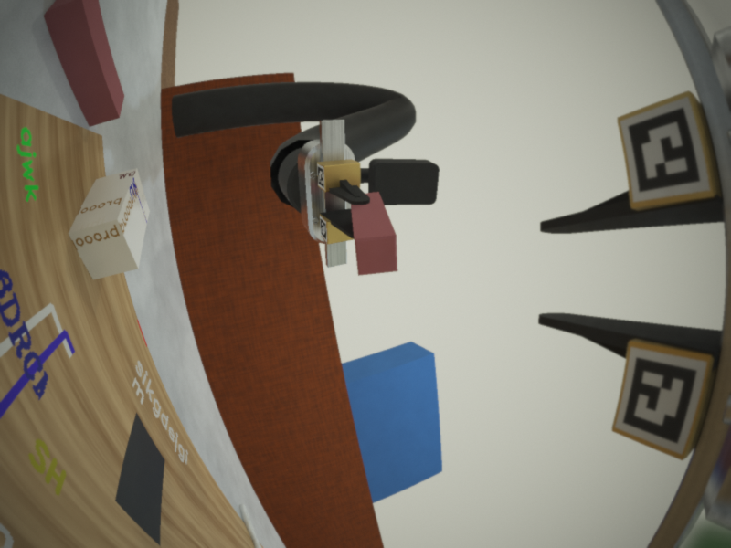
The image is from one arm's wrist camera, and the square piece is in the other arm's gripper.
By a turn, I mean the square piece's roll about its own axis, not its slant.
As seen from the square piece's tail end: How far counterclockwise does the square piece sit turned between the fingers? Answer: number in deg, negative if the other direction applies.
-5

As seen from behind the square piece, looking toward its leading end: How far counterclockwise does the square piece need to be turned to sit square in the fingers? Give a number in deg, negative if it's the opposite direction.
5

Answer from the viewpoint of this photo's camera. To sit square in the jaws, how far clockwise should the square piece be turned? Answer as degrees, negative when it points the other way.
5

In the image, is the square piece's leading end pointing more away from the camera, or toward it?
Toward

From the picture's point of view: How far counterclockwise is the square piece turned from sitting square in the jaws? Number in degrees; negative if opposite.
5
